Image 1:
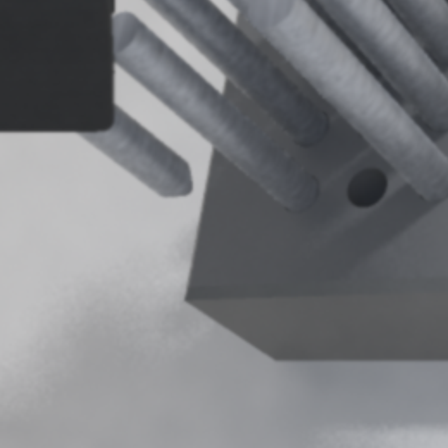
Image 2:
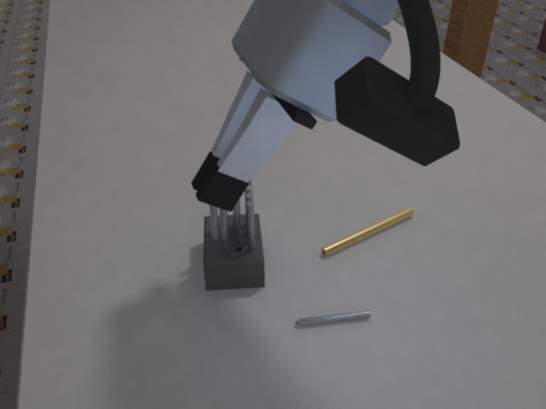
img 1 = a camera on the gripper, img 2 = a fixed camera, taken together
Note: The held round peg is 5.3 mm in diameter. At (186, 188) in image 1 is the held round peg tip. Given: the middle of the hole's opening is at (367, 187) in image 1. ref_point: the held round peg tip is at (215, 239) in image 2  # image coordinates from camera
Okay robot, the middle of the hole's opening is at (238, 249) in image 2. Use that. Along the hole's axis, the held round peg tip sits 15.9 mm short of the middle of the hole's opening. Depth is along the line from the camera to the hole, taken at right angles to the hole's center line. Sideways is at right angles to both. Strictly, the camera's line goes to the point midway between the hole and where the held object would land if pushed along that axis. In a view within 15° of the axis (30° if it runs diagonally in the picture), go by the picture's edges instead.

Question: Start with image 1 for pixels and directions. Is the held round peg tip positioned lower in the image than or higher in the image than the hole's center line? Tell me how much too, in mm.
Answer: Lower, 14.5 mm

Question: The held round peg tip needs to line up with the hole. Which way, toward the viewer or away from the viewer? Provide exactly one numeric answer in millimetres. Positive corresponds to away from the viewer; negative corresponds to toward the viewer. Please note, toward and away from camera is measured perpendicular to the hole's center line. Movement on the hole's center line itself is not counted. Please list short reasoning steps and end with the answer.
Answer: Image 1: tip at (186, 188), hole at (367, 187)
Image 2: tip at (215, 239), hole at (238, 249)
Let g be the gap along the axis, d the offset away from image 1's camera, and s the offset downward in image 1
s ≈ 14.5 mm
In image 1 it looks 15.4 mm out along the axis: 0.6 g + 0.8 d - 0.06 s = 15.4
In image 2 it looks -15.7 mm across the axis (right is positive): -0.79 d - 0.62 s = -15.7
Solving: g = 15.8 mm, d = 8.5 mm
=> -8.5
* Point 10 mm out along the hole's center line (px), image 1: (330, 152)
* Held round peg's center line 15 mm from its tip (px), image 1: (114, 133)
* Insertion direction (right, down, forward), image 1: [0.55, 0.43, 0.72]
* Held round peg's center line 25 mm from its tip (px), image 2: (213, 210)
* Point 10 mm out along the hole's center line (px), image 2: (238, 238)
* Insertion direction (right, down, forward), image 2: [0.00, 0.81, 0.59]
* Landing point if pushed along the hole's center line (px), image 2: (217, 256)
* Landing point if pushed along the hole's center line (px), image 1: (251, 239)
